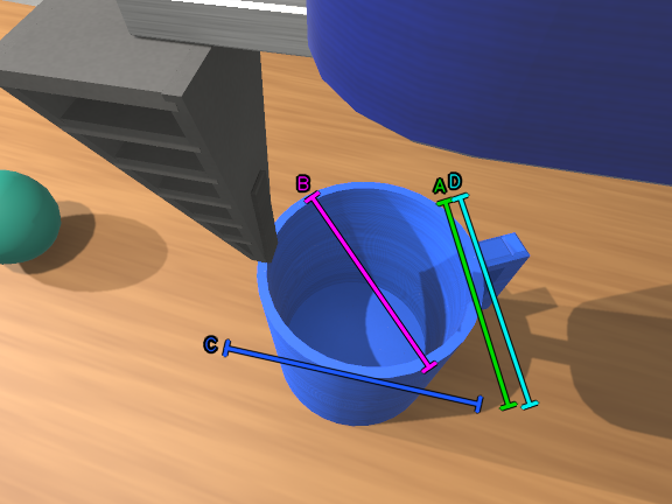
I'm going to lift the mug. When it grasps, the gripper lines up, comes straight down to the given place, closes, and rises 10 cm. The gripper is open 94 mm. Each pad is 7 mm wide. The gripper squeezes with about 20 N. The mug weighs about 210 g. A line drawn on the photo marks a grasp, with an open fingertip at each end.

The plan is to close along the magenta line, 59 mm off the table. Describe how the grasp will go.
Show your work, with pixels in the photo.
Open fingertips: (312, 197) and (429, 367)
Way in: a finger hits the mug at (455, 341).
Answer: A finger hits the mug on the way in.
